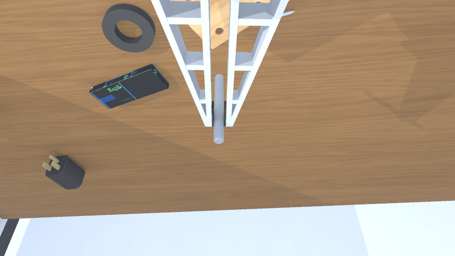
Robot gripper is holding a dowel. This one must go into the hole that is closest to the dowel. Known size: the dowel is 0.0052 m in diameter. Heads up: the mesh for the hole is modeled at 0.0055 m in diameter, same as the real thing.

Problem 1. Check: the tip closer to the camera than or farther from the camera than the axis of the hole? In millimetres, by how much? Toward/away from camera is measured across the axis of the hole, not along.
0.0 mm
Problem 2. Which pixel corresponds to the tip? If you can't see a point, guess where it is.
(219, 76)
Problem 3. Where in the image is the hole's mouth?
(219, 31)
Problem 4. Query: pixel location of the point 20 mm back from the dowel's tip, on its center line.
(219, 101)
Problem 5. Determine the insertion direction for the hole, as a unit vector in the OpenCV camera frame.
[-0.01, -0.81, 0.59]
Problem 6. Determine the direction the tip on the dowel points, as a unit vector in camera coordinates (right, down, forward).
[-0.01, -0.81, 0.59]
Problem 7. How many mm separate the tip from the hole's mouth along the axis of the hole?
44.7 mm
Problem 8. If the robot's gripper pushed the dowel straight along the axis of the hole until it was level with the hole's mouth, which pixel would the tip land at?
(219, 31)
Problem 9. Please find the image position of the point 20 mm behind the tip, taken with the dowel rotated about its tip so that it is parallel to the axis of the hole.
(219, 101)
